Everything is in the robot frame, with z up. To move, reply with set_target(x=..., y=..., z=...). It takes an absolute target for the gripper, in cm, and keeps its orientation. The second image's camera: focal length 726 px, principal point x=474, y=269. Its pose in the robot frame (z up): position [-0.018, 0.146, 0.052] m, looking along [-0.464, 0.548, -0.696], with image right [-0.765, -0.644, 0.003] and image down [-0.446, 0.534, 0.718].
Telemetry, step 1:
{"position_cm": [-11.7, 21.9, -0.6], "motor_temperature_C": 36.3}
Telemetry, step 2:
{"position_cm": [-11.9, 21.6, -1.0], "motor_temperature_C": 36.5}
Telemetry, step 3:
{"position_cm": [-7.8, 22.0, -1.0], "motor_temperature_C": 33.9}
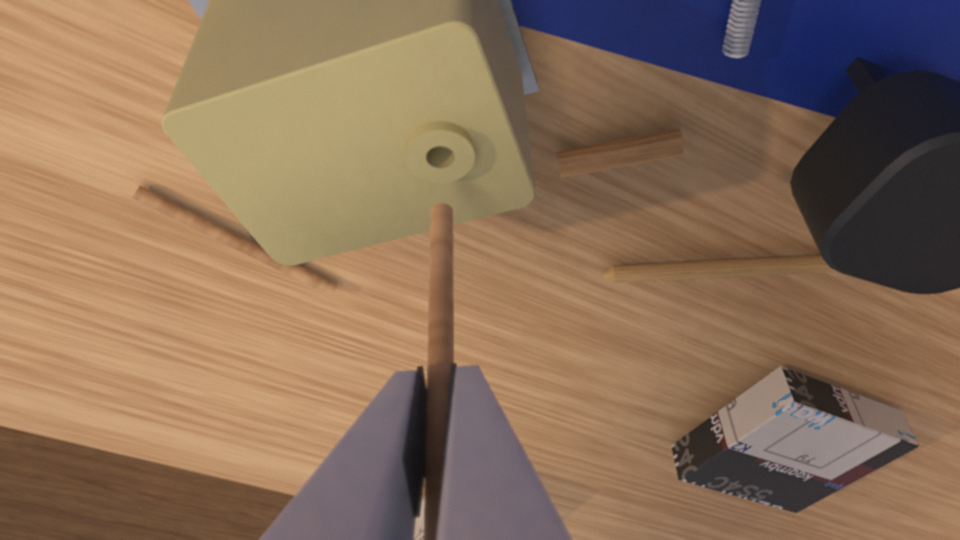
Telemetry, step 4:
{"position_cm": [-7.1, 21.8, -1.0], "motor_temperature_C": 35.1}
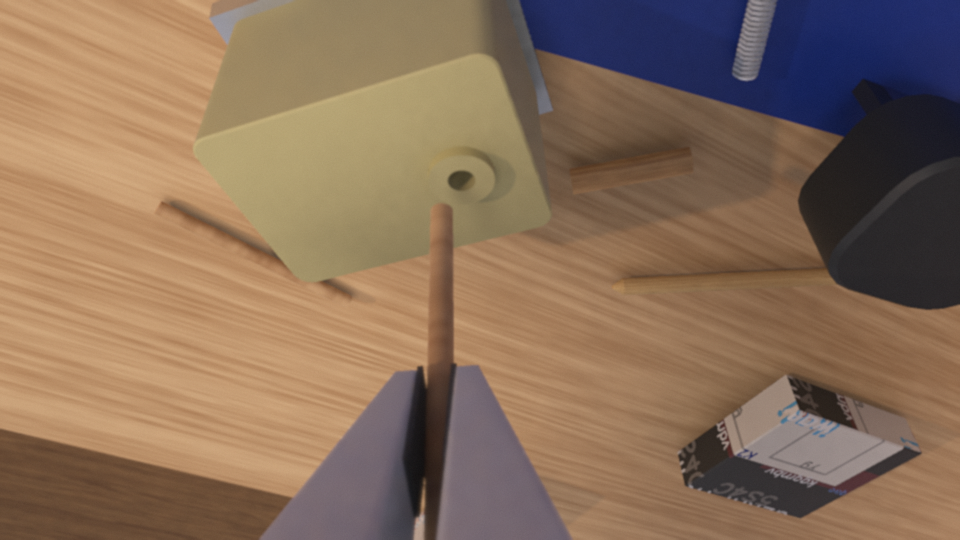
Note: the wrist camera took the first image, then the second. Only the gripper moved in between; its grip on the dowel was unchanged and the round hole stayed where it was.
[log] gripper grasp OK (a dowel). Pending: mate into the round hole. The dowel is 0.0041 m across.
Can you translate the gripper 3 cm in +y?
set_target(x=-7.1, y=24.8, z=-1.0)
